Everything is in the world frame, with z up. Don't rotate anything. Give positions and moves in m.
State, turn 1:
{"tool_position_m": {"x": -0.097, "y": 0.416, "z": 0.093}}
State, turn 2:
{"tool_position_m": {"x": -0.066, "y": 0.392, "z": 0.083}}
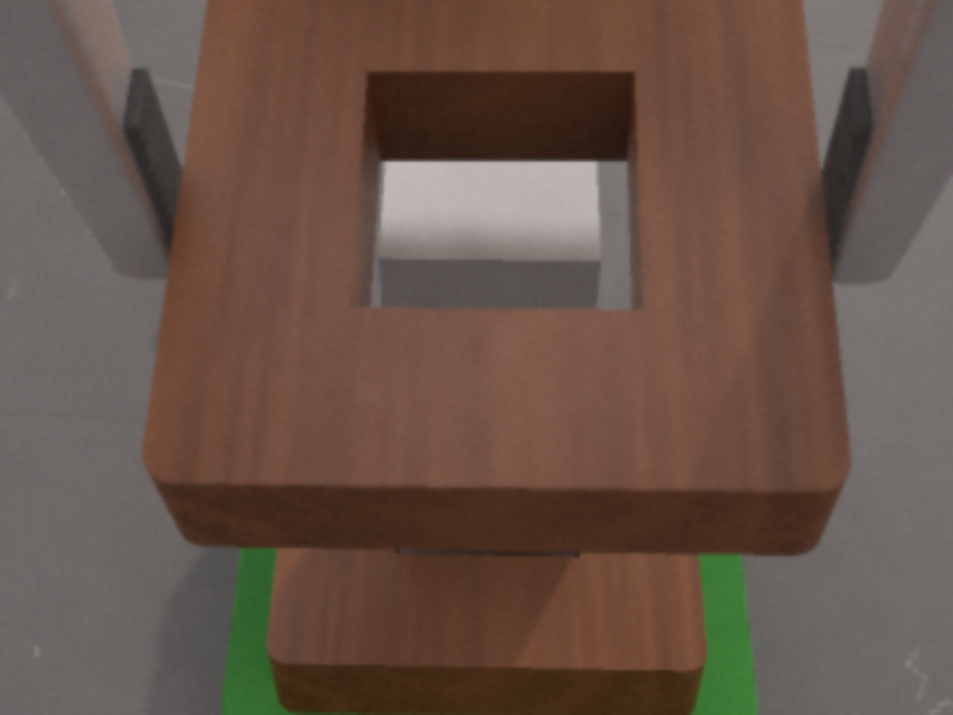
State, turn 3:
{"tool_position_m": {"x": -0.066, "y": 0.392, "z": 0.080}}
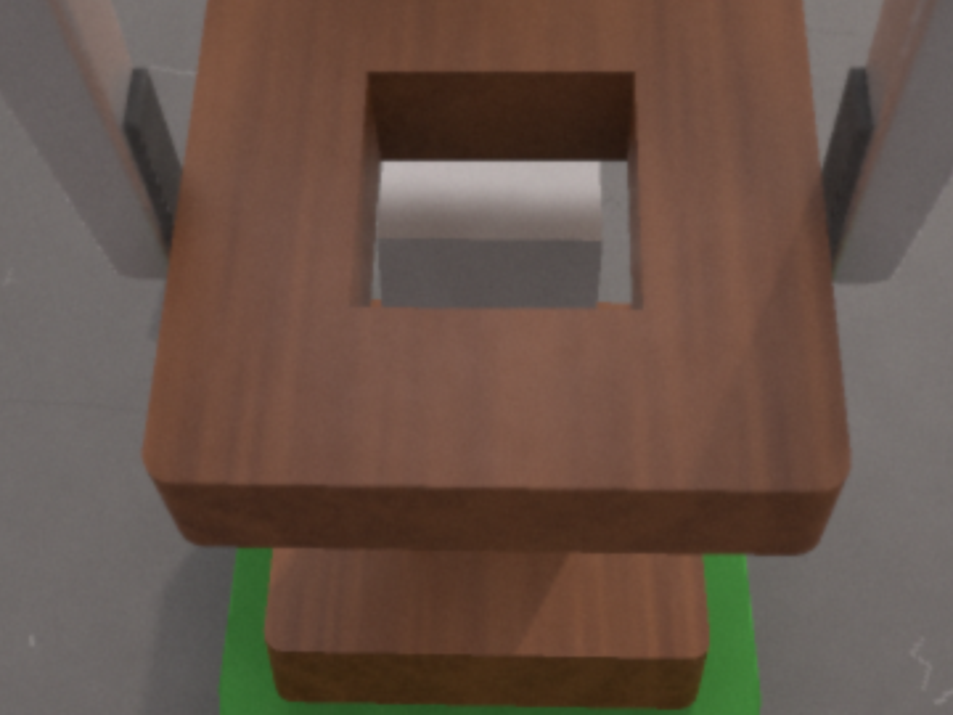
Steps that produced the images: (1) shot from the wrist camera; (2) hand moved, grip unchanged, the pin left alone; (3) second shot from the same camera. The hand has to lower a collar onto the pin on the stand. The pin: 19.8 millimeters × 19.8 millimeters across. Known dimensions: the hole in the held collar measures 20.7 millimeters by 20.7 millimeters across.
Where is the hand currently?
{"x": -0.066, "y": 0.392, "z": 0.080}
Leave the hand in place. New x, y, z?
{"x": -0.066, "y": 0.392, "z": 0.080}
